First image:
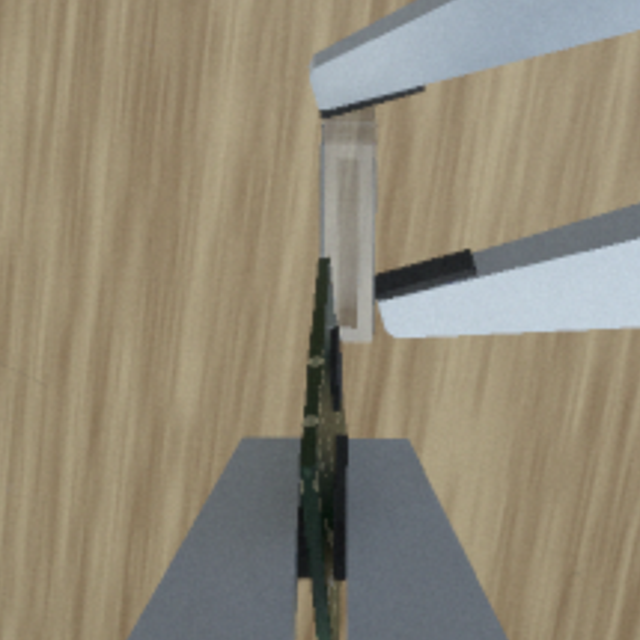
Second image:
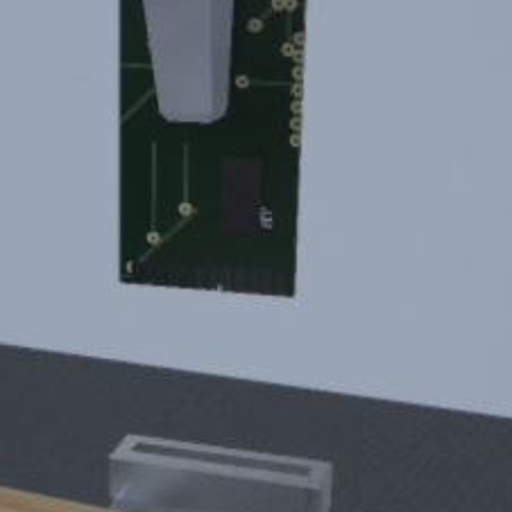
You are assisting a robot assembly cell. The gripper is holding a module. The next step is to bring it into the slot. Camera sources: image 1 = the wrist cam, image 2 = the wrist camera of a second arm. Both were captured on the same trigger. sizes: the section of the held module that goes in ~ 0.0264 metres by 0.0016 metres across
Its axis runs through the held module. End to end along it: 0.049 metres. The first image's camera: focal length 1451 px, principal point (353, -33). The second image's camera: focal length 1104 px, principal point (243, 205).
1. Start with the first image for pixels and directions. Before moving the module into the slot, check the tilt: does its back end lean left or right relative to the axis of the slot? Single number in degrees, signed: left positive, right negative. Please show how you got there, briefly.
Tip at (332, 347)
30 mm back along its center line: (325, 474)
If it were straight, that would be at (328, 477)
The difference has a component of 3.0 px left
At about 8.76 px/mm, that's 3.0 / 8.76 = 0.3 mm
Its back end leans asin(0.3 / 30) = 1° that way, so its tip points right
Answer: 1
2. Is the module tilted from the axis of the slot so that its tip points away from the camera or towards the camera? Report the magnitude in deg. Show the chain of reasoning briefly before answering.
If it were straight, the module would be seen about 29° from end-on
It's seen about 28° from end-on
Its back end leans 29 - 28 = 1° towards the camera, so its tip points away from the camera
Answer: 1 degree away
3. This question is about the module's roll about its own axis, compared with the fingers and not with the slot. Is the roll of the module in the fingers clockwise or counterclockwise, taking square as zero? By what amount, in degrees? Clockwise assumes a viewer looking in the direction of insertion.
5 degrees counterclockwise
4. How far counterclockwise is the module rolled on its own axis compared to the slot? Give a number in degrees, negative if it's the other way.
5
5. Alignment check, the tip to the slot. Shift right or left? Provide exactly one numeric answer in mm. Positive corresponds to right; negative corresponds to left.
1.7
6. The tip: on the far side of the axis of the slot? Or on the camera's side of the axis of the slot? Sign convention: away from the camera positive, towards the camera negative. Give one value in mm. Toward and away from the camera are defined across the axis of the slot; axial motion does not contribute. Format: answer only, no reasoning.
2.9
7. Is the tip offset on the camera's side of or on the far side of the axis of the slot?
Far side
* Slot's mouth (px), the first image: (347, 244)
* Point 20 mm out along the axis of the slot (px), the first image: (346, 306)
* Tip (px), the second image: (206, 289)
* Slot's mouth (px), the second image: (220, 458)
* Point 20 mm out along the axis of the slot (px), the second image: (221, 335)
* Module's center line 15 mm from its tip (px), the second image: (208, 191)
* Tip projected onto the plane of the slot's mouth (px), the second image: (205, 451)
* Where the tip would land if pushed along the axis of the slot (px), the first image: (336, 261)
